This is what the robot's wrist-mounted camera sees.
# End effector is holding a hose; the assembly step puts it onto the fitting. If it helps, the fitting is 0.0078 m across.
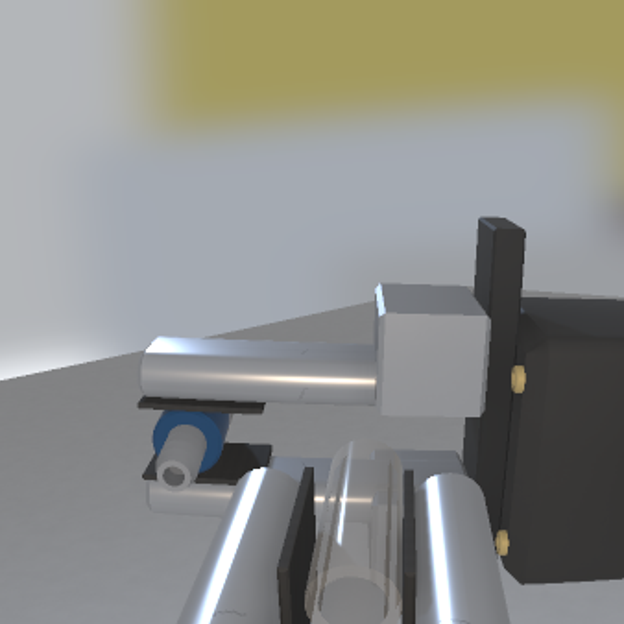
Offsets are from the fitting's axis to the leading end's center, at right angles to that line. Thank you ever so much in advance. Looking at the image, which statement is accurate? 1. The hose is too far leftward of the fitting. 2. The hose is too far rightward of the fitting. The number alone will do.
2

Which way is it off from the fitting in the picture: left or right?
Right

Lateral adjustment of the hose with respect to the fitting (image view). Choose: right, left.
Left

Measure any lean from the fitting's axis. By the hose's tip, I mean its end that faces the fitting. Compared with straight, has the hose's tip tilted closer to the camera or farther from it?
Closer to the camera.

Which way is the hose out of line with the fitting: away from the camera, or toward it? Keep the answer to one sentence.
It is out of line toward the camera.

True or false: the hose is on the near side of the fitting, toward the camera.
True

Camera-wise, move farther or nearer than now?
Farther

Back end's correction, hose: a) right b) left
a
